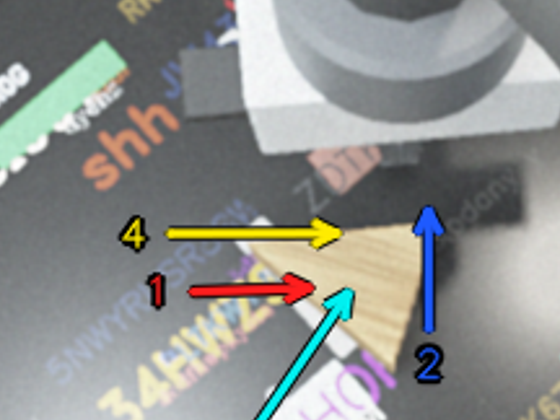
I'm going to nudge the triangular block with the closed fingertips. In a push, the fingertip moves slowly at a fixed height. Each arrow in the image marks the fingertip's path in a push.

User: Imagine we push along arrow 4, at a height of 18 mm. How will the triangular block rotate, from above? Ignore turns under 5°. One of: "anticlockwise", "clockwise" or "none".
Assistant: none
